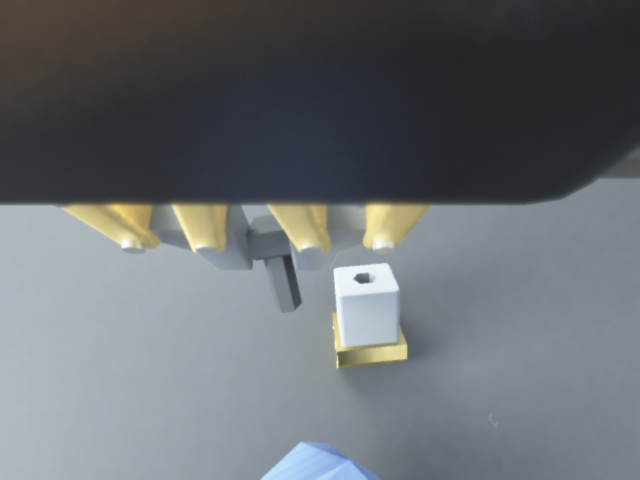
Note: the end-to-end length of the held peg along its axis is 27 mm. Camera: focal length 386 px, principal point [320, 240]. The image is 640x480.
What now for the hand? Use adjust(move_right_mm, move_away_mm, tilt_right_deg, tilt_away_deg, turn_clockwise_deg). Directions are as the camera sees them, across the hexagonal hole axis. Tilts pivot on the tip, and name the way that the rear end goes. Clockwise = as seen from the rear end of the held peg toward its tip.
adjust(24.1, 20.1, 5, 0, -2)
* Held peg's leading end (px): [289, 305]
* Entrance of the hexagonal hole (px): [364, 278]
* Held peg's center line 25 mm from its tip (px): [269, 226]
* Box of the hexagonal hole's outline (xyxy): [353, 272, 376, 283]
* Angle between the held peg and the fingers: 46°
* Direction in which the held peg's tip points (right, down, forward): [0.17, 0.90, 0.41]
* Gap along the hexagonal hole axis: 4.7 mm
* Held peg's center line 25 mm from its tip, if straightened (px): [277, 224]
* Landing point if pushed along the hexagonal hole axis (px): [290, 319]
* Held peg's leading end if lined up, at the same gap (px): [364, 265]
